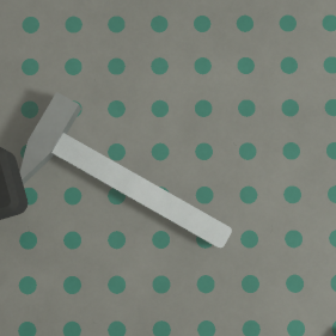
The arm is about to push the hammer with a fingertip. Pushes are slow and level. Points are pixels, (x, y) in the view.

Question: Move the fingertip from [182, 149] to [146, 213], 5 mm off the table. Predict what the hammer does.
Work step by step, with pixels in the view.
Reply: In the view, it goes mostly down.
The center of mass is at [59, 140].
The push's line passes right of the center of mass.
Pushing down, right of the center of mass, turns it clockwise.
Answer: It slides, and turns clockwise by about 20° (seen from above).
